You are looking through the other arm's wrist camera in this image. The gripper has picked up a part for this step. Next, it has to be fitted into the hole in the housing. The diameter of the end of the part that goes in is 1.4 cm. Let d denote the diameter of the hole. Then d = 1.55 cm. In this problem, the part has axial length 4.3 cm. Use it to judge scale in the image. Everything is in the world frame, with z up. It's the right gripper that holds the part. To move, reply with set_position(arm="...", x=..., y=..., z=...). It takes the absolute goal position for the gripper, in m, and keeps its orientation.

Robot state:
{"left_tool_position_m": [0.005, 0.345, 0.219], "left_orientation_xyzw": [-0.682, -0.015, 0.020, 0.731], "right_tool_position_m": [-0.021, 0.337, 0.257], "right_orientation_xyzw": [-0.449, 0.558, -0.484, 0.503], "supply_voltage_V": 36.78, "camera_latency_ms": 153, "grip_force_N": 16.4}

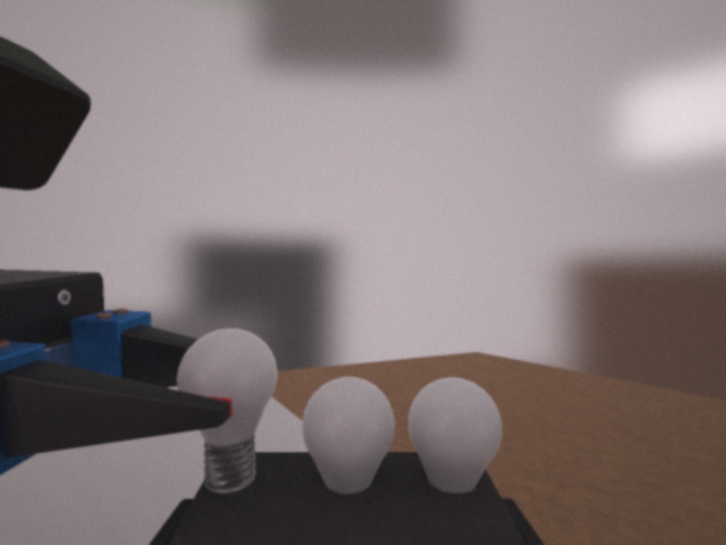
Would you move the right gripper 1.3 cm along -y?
set_position(arm="right", x=-0.021, y=0.324, z=0.257)
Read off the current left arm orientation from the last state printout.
[-0.682, -0.015, 0.020, 0.731]
